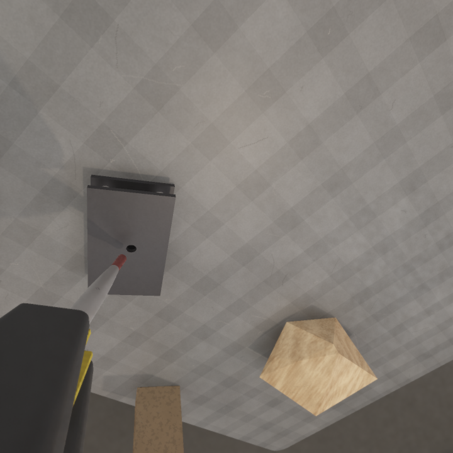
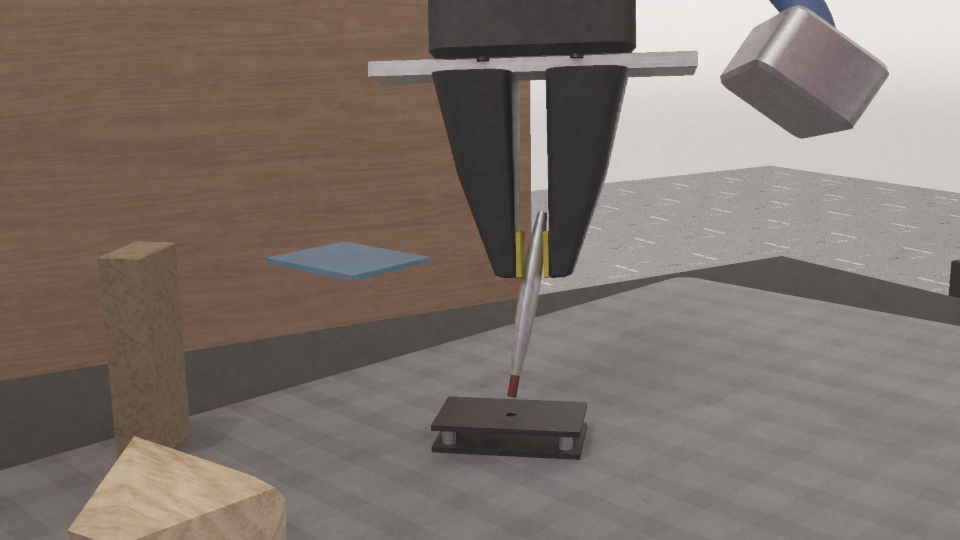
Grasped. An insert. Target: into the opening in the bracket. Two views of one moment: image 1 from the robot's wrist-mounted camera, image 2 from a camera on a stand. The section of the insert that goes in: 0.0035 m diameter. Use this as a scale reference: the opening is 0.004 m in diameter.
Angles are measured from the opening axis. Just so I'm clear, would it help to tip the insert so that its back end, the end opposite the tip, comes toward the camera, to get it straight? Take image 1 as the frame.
No
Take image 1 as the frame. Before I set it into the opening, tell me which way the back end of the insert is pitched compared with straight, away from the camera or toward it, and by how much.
Toward the camera by 7.7°
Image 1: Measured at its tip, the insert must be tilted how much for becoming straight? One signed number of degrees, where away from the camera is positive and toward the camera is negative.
-7.7°
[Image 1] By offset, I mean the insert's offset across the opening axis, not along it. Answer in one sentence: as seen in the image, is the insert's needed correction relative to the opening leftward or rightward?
Its needed correction is rightward.
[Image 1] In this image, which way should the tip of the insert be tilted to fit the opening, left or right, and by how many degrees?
Left, 16.7 degrees
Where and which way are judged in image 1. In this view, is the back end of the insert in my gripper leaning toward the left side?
Yes
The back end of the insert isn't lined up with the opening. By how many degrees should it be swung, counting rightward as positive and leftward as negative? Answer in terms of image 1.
+16.7°
